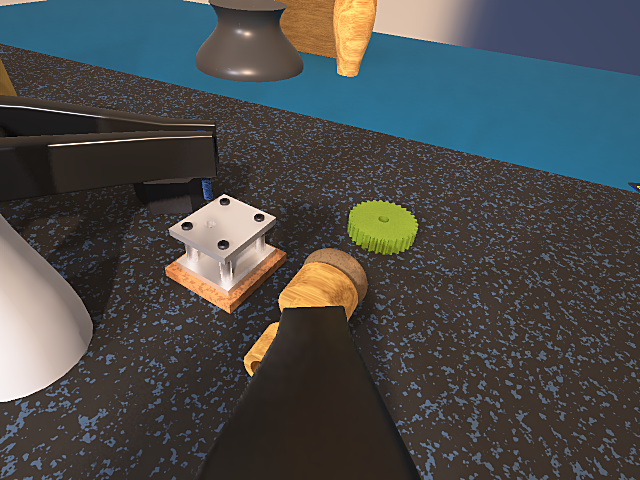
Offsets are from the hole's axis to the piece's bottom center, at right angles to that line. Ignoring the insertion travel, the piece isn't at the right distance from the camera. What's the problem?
It's too far from the camera.
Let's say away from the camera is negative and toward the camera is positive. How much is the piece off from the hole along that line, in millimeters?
-11.7 mm
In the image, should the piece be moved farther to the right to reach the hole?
No
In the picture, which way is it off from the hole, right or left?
right
